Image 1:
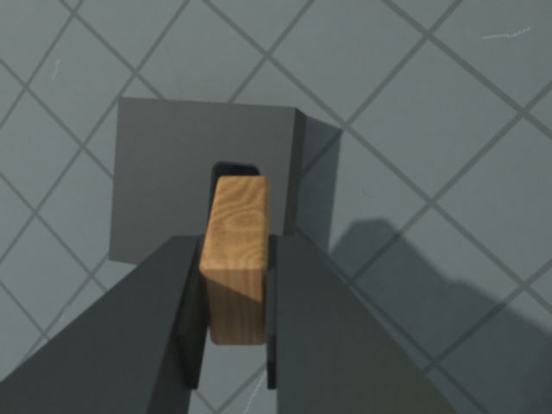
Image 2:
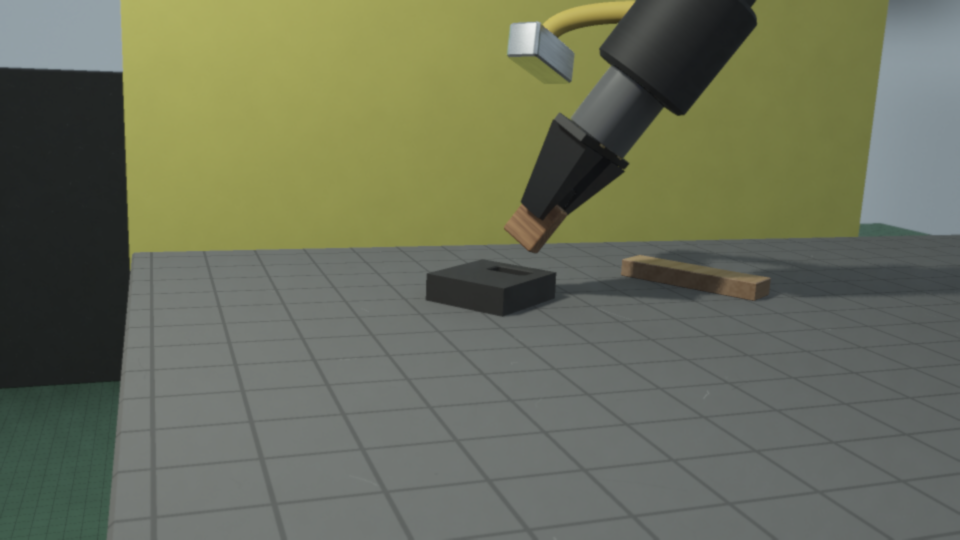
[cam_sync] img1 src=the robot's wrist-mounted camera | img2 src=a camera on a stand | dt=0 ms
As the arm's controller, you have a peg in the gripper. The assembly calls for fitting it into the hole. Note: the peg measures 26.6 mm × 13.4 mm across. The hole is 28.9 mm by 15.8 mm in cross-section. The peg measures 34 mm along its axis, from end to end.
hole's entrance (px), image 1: (232, 208)
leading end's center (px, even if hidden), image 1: (245, 214)
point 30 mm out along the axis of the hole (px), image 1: (190, 216)
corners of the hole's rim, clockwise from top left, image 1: (214, 162), (259, 167), (251, 254), (207, 247)
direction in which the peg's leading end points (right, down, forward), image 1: [0.00, -0.58, 0.82]
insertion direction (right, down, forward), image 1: [0.27, -0.07, 0.96]
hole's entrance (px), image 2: (510, 270)
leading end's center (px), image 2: (519, 241)
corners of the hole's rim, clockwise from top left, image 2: (485, 269), (498, 265), (535, 272), (522, 275)
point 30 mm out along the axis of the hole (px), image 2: (512, 225)
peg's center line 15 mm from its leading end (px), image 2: (533, 223)
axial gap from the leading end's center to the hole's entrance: 18.0 mm
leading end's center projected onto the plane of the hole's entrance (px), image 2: (518, 267)
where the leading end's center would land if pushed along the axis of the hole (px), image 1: (264, 210)
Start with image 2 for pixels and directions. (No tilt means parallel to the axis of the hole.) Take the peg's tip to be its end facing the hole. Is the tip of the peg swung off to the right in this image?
No.
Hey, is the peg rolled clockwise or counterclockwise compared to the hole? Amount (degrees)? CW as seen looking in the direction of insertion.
counterclockwise, 1°
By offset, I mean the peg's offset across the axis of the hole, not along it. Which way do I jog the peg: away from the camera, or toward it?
toward
